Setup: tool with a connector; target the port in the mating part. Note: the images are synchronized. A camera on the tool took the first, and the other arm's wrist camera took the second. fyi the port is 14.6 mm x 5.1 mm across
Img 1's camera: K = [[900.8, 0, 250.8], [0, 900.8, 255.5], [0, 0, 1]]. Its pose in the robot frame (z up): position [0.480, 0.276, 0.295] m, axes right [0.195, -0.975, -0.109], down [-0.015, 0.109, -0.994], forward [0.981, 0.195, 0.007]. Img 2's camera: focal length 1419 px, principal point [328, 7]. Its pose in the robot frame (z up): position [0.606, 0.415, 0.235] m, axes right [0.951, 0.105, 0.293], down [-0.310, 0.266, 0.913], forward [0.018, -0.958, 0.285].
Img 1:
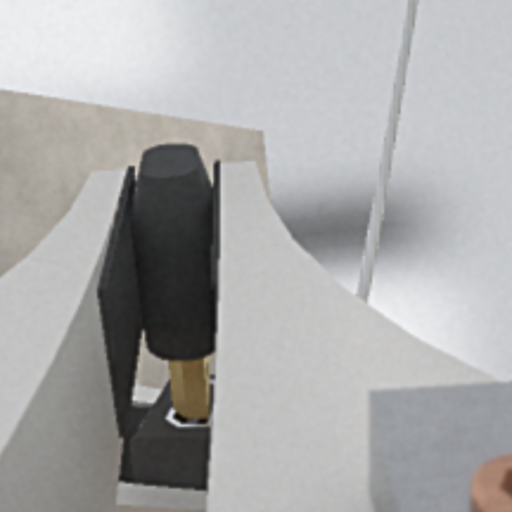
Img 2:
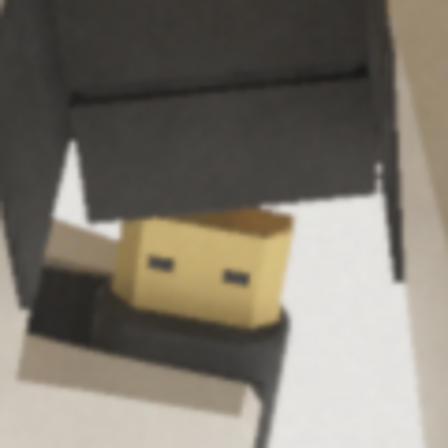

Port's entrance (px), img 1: [198, 402]
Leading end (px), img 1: [192, 387]
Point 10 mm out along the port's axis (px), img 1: [191, 331]
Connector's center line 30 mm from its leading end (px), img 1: [170, 172]
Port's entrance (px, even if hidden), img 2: [232, 175]
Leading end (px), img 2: [209, 211]
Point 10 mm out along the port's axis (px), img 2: [243, 284]
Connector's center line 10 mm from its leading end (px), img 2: [193, 314]
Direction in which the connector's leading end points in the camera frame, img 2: [0.16, -0.91, -0.37]
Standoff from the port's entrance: 3.0 mm
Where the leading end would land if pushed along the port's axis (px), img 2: [206, 178]
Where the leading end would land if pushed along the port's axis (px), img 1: [194, 408]
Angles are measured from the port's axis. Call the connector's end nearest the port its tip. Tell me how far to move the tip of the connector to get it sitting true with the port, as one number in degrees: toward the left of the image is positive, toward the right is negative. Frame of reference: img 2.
13°
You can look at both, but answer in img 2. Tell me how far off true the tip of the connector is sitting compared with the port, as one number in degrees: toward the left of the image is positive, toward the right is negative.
-13°
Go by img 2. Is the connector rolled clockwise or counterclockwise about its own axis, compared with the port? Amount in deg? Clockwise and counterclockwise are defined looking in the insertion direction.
Counterclockwise, 9 deg
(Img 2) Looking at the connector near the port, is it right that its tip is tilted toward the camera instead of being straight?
Yes
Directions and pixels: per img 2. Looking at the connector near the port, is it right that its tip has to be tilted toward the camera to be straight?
No
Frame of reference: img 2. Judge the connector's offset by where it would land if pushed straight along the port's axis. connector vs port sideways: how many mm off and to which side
2.1 mm, left
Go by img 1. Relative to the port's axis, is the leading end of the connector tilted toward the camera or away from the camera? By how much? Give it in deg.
Away, 14 deg
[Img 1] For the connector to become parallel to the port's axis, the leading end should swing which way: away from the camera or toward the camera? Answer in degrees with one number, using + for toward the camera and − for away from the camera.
+14
